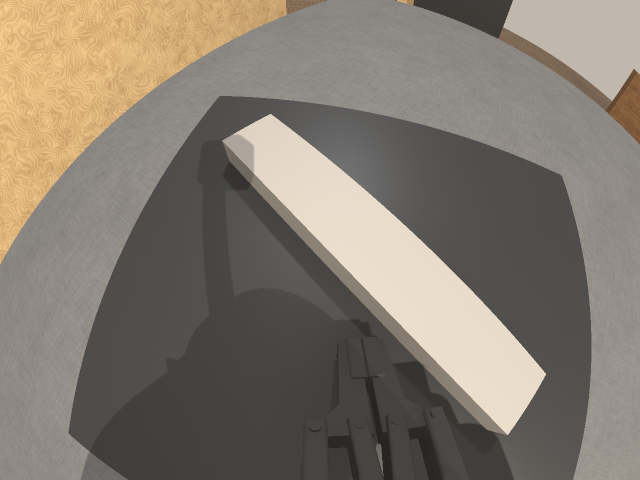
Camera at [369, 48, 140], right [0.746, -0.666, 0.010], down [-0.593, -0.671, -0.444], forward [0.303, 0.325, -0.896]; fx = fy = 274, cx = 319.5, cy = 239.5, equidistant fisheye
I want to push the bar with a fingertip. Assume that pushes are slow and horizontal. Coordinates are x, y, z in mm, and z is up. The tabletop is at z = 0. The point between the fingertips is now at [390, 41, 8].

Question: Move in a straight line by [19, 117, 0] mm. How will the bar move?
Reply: It slides along with almost no turn.
